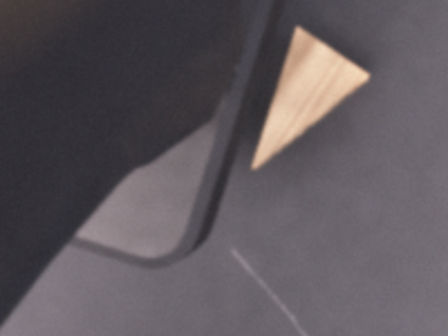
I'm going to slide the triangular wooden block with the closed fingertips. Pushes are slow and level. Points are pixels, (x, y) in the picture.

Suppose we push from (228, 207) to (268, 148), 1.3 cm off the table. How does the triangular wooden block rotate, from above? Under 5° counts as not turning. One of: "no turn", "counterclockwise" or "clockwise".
no turn
